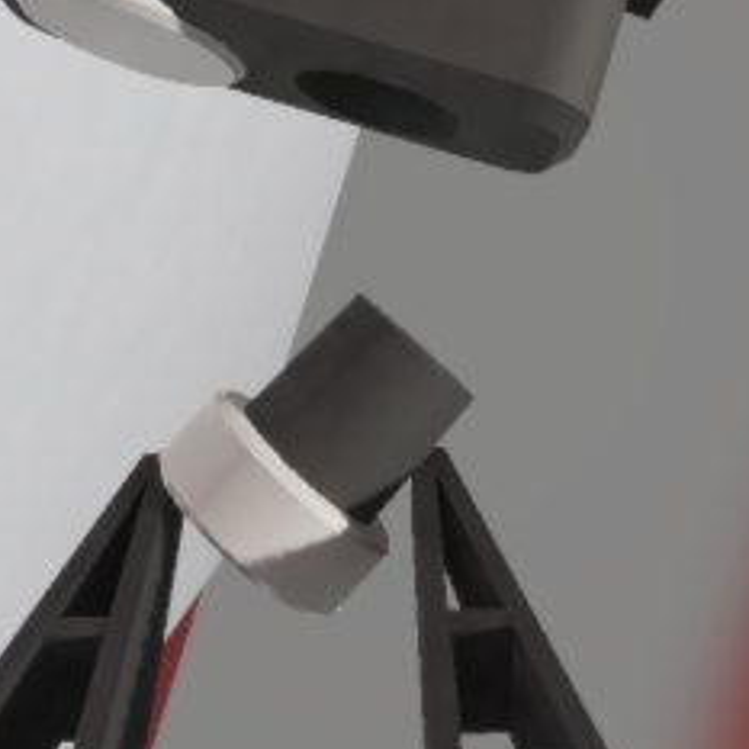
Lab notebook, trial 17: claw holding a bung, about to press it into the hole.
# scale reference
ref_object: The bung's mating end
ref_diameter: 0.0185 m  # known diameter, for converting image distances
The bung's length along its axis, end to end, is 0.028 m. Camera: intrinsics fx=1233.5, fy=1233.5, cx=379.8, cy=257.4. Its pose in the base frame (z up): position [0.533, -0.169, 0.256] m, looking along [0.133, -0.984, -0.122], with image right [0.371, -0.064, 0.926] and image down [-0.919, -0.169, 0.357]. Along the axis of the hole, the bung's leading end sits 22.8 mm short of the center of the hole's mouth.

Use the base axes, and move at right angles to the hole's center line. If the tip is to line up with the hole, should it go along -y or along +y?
+y

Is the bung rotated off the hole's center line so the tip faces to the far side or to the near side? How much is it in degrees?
Near side, 8.3°

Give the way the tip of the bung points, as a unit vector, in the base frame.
[0.93, 0.09, 0.36]

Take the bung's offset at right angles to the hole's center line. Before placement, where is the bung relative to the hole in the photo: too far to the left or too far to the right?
It's too far to the right.

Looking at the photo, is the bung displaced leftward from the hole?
No

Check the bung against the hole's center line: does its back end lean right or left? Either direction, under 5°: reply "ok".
Left

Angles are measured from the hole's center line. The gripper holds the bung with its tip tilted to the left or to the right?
The tip is tilted to the right.

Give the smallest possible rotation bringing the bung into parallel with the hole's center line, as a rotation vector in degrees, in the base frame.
[0, 26, -5]

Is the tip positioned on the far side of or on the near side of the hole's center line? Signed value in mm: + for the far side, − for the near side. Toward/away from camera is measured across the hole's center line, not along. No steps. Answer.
6

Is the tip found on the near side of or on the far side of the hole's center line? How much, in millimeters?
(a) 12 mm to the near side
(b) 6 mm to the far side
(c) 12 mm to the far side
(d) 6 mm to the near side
b

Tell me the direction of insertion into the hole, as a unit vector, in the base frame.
[1.00, 0.00, -0.09]
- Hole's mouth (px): x=379, y=106
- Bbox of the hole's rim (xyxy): [294, 70, 464, 139]
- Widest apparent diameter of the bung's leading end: 155 px
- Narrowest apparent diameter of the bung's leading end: 6 px
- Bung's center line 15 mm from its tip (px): x=324, y=446
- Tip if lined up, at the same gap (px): x=316, y=309
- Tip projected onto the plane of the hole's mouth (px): x=474, y=150
